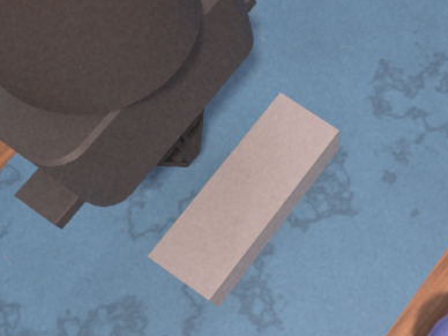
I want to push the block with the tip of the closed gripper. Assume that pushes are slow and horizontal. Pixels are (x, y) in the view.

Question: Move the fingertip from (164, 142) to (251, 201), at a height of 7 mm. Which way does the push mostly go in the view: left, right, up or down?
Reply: right

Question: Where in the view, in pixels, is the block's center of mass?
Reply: (249, 199)

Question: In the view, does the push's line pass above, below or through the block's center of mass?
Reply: Through it

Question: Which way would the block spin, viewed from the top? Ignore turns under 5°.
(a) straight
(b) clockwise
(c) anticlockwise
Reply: a
